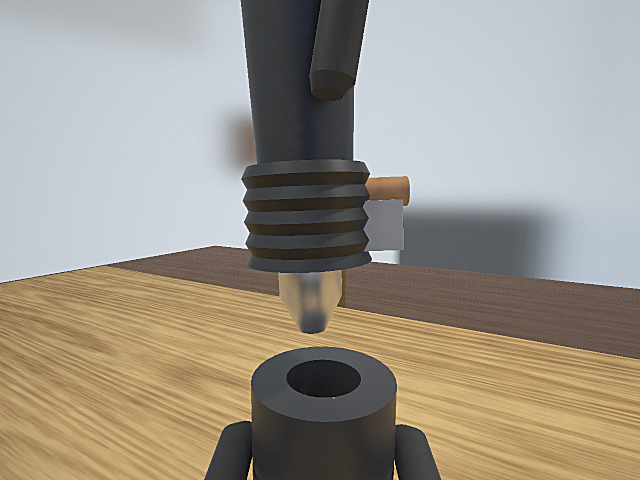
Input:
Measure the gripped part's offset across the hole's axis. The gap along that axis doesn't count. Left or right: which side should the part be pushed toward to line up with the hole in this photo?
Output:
right
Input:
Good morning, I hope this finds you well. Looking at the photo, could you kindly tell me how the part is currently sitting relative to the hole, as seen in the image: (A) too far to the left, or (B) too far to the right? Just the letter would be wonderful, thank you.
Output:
A
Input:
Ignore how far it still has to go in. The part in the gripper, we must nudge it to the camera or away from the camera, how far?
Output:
To the camera, 5 mm.
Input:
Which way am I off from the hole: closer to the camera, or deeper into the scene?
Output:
Deeper into the scene.
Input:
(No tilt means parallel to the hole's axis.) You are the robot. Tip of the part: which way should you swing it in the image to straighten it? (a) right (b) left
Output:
b
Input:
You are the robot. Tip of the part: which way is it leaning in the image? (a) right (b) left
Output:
a
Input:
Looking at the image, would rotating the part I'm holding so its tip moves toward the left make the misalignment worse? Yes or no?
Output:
No
